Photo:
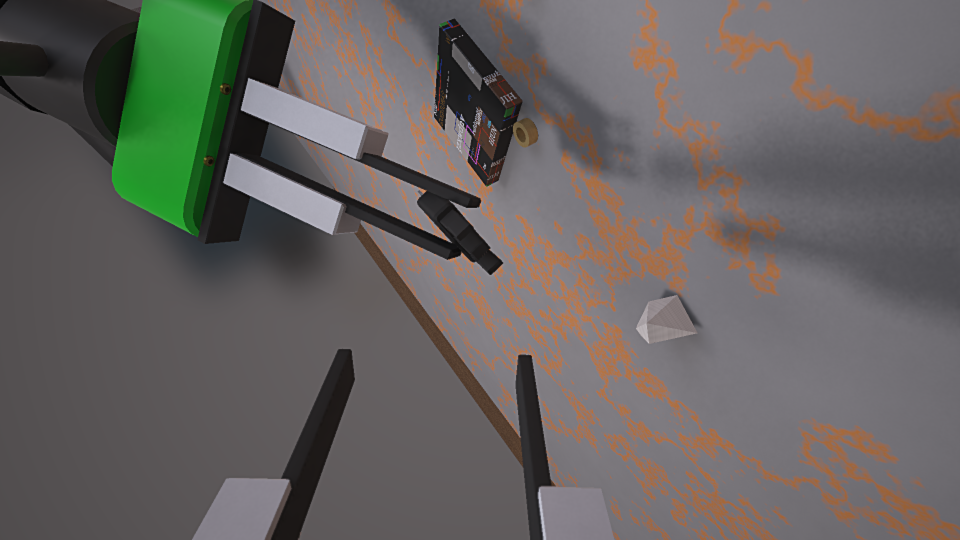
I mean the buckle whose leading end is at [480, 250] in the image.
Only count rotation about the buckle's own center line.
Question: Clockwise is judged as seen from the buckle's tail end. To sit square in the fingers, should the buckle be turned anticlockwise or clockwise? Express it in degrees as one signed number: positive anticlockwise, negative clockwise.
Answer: -29.0
